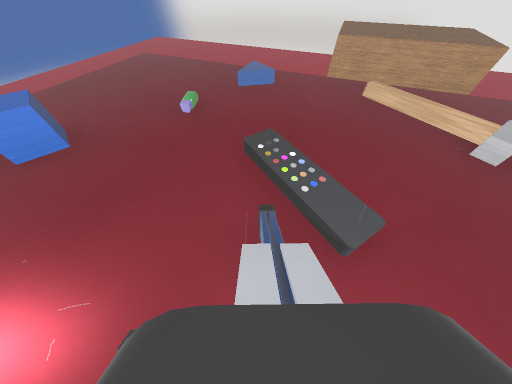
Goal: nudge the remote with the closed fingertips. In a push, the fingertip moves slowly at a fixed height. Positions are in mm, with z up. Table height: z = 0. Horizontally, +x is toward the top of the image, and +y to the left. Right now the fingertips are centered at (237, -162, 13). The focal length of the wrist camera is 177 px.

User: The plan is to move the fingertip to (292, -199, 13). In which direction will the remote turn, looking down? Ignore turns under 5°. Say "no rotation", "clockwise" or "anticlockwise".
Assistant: no rotation
